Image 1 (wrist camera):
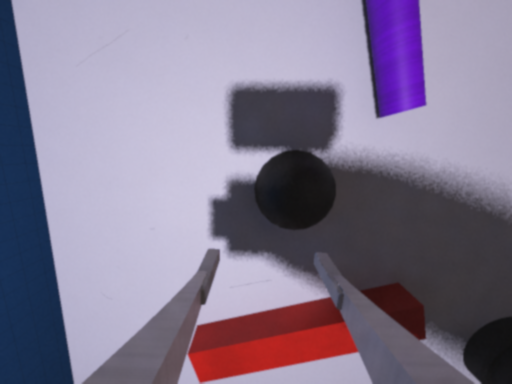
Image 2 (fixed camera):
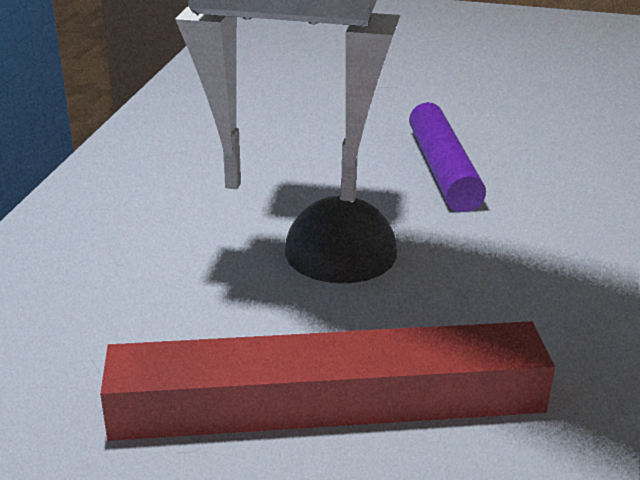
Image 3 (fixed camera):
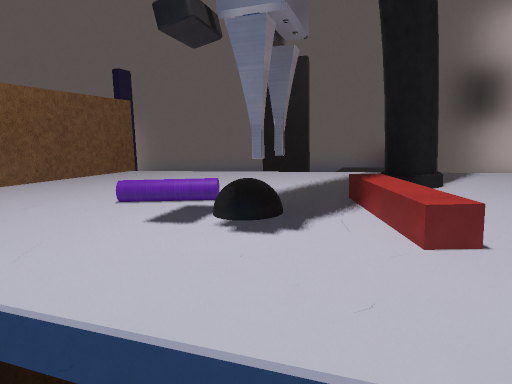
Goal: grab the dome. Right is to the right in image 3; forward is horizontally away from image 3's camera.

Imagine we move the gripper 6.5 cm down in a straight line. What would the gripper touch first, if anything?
The dome
